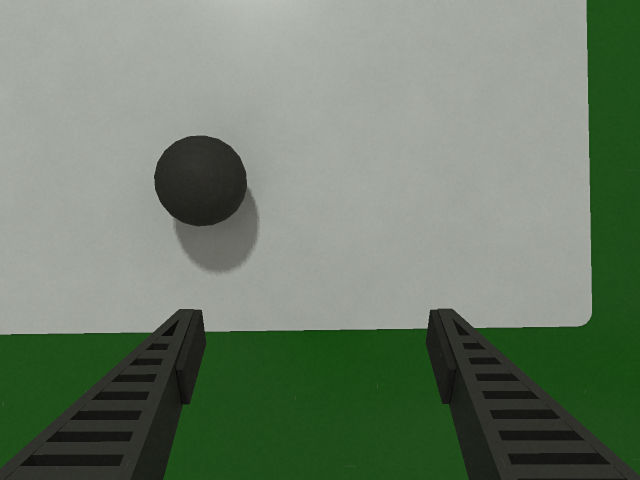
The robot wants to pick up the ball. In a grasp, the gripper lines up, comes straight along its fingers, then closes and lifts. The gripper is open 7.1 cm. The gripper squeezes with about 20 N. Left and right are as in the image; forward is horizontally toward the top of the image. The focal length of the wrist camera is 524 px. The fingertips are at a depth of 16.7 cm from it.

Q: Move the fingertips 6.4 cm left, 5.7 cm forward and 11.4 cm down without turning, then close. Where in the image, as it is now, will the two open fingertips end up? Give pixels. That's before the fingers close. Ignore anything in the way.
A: [129, 187] and [262, 187]

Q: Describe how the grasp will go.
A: It's held firmly, and lifts cleanly.

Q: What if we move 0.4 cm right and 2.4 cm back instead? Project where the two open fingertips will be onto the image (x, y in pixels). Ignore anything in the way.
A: [218, 402] and [441, 402]

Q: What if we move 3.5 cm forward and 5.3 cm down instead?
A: [231, 222] and [400, 222]

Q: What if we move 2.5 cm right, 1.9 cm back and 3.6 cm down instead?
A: [289, 361] and [472, 360]
